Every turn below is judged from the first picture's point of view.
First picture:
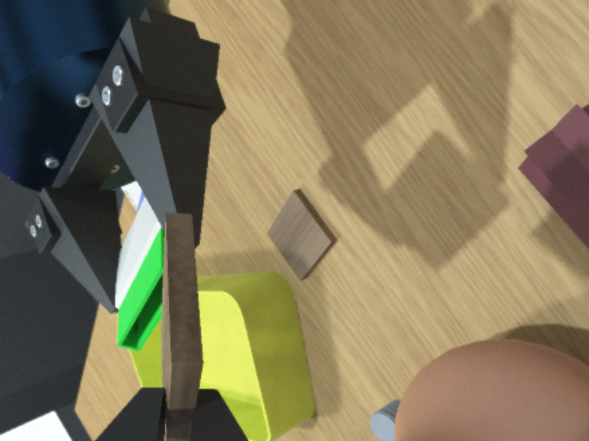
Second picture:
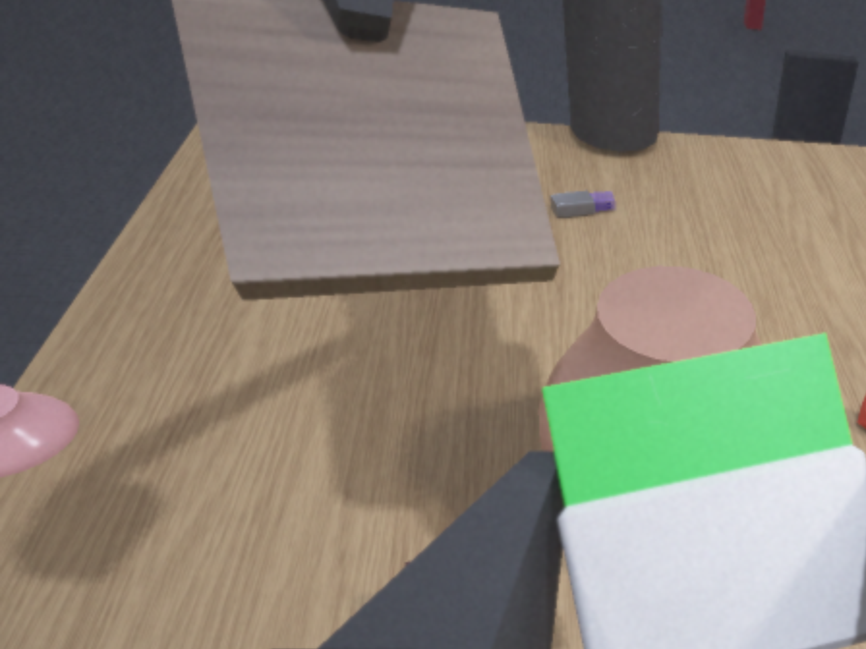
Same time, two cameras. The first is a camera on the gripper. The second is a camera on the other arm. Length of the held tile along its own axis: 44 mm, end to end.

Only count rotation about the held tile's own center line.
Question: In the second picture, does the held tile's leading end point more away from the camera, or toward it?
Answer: Toward

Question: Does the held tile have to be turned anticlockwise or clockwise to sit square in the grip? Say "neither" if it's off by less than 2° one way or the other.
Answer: Anticlockwise
